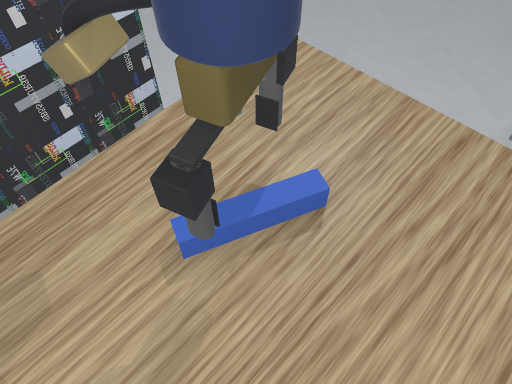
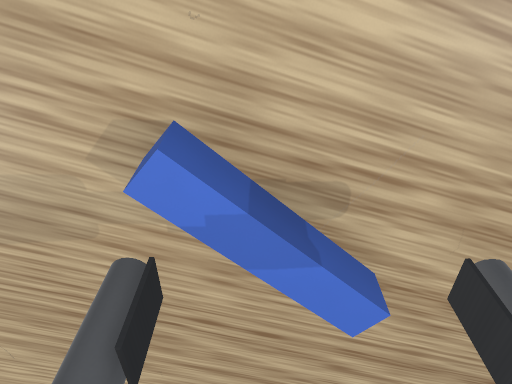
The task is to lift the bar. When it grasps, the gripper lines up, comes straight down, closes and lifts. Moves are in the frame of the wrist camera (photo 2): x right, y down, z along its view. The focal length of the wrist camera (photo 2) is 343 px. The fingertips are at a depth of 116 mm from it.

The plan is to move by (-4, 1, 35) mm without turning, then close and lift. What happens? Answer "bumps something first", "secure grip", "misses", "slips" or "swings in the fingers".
secure grip
